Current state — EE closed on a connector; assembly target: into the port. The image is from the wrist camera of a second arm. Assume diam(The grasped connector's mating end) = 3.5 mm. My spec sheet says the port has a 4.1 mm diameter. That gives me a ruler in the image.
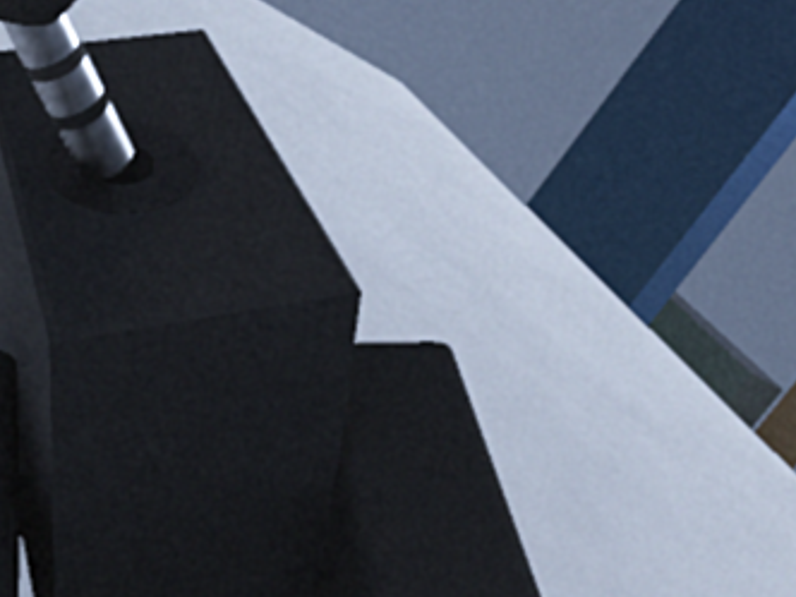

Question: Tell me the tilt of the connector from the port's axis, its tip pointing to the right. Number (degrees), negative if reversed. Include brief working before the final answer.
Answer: Tip at (109, 166)
10 mm back along its center line: (41, 31)
If it were straight, that would be at (110, 20)
The difference has a component of 69.1 px to the left
At about 17.75 px/mm, that's 69.1 / 17.75 = 3.9 mm
Its rear end leans asin(3.9 / 10) = 23° that way, so its tip points to the right
Answer: 23
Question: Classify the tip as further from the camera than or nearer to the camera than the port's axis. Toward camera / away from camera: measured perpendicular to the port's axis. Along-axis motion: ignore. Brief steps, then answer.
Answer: Tip at (109, 166), port at (122, 165)
Gap along the axis ≈ 0.6 mm
Pushed straight in, it lands at (108, 174)
Its miss has a component of 9.0 px nearer to the camera
Scale that way ≈ 9.83 px/mm
Offset = 9.0 / 9.83 = 0.9 mm
Answer: nearer
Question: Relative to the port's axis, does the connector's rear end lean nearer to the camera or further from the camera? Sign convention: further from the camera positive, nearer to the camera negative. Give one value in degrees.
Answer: 1
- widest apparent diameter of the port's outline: 67 px
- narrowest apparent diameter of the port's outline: 39 px
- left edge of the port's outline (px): (89, 164)
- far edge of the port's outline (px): (122, 145)
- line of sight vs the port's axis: 54 degrees
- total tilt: 23 degrees
